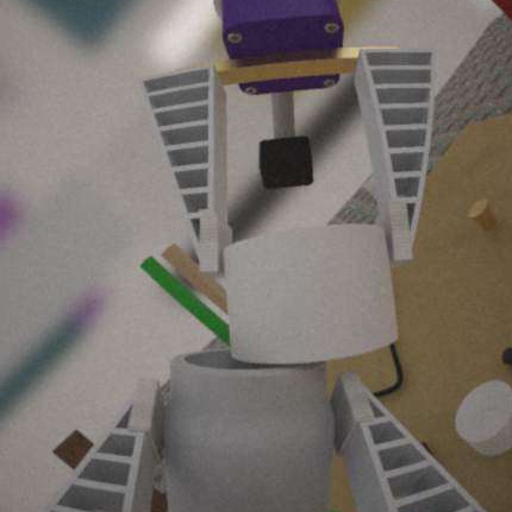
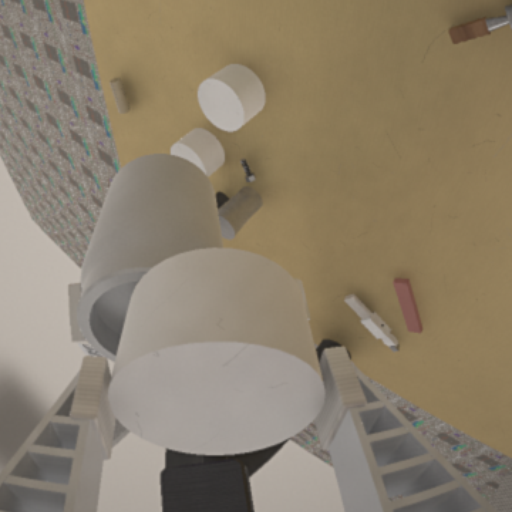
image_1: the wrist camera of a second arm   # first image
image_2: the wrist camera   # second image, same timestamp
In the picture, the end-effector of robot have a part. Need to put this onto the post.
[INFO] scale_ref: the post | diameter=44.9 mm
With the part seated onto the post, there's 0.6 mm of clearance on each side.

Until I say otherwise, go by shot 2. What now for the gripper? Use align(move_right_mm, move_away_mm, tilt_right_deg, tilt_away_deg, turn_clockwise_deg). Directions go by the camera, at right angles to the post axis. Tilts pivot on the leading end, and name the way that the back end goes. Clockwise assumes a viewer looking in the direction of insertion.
align(-19.2, 6.0, 4, 0, 0)

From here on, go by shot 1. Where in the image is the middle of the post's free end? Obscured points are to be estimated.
(248, 357)

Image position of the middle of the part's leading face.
(314, 347)

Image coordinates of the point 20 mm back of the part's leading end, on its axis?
(308, 282)

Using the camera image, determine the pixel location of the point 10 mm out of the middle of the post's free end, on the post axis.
(247, 323)

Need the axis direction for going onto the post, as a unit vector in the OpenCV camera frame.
[0.01, 0.97, -0.26]

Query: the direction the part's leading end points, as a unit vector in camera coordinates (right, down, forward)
[0.08, 0.96, -0.27]

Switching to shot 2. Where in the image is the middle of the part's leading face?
(216, 317)

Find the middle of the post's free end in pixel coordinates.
(150, 327)

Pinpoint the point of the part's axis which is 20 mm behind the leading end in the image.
(216, 372)

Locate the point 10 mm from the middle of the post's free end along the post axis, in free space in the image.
(148, 352)

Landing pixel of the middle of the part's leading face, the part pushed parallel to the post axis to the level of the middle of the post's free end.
(216, 313)

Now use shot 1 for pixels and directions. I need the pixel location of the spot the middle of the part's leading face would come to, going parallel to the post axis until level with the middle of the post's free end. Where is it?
(314, 353)

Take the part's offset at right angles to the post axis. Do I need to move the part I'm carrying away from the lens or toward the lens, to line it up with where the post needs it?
I need to move it toward the lens.

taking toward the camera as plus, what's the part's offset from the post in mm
-5 mm

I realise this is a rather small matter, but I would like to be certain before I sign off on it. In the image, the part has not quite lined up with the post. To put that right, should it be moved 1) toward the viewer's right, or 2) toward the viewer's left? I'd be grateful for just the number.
2

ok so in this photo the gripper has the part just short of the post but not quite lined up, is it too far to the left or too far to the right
too far to the right
